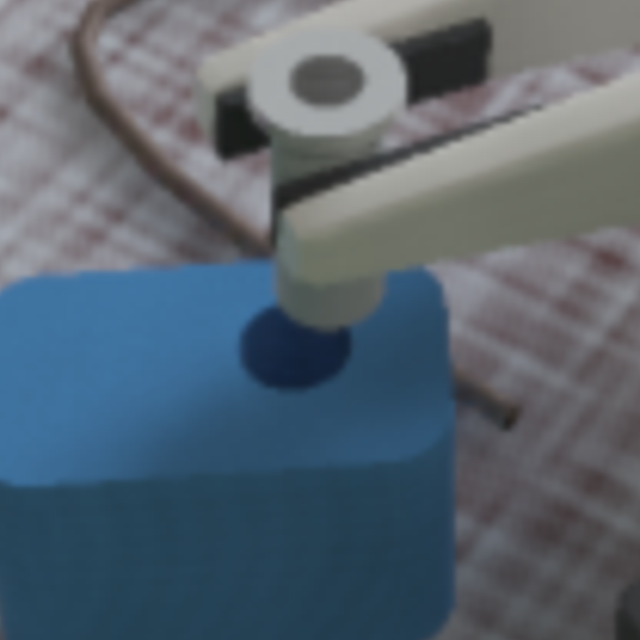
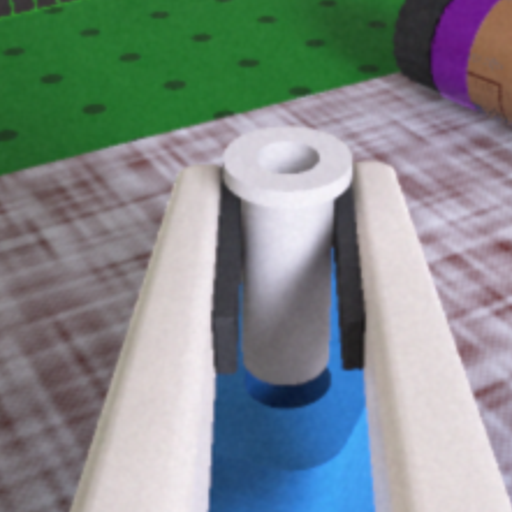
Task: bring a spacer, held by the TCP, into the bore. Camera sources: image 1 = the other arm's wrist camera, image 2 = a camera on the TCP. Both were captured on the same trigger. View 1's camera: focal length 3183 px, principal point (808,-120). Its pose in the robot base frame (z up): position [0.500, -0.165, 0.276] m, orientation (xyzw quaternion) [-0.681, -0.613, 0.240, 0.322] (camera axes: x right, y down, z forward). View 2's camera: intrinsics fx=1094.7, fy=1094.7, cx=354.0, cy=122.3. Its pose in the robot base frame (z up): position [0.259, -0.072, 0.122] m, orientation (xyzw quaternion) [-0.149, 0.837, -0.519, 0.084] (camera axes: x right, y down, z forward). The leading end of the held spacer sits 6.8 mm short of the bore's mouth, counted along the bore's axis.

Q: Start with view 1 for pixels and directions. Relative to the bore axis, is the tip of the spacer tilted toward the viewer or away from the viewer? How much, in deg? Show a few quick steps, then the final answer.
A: If it were straight, the spacer would be seen about 40° from end-on
It's seen about 42° from end-on
Its tail end leans 42 - 40 = 2° away from the viewer, so its tip points toward the viewer
Final answer: Toward, 2°
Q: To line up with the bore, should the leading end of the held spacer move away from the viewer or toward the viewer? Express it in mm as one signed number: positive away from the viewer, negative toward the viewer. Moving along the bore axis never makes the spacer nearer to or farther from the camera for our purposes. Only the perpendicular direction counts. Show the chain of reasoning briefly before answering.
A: View 1: tip at (329,287), bore at (295,345)
View 2: tip at (285,355), bore at (288,379)
Let g be the gap along the axis, d the offset away from view 1's camera, and s the offset to the right in view 1
s ≈ 3.6 mm
In view 1 it looks 5.2 mm out along the axis: 0.63 g + 0.78 d - 0.01 s = 5.2
In view 2 it looks 2.8 mm out along the axis: 0.77 g - 0.24 d - 0.59 s = 2.8
Solving: g = 6.8 mm, d = 1.2 mm
Final answer: -1.2
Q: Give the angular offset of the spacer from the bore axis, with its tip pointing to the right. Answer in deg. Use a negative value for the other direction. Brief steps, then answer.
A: Tip at (329,287)
20 mm back along its center line: (327,140)
If it were straight, that would be at (322,145)
The difference has a component of 5.8 px to the right
At about 11.09 px/mm, that's 5.8 / 11.09 = 0.5 mm
Its tail end leans asin(0.5 / 20) = 1° that way, so its tip points to the left
Final answer: -1
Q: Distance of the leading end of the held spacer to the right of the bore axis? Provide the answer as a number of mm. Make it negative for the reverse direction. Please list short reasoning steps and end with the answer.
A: Tip at (329,287), bore at (295,345)
Gap along the axis ≈ 6.8 mm
Pushed straight in, it lands at (332,332)
Its miss has a component of 37.7 px to the right
Scale that way ≈ 10.49 px/mm
Offset = 37.7 / 10.49 = 3.6 mm
Final answer: 3.6
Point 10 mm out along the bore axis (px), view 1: (290,278)
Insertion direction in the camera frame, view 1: [-0.07, 0.73, 0.68]
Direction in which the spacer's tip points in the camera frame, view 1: [-0.09, 0.76, 0.65]
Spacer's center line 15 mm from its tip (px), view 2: (286,252)
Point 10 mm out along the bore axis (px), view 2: (287,314)
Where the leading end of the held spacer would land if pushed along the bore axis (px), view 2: (286,399)
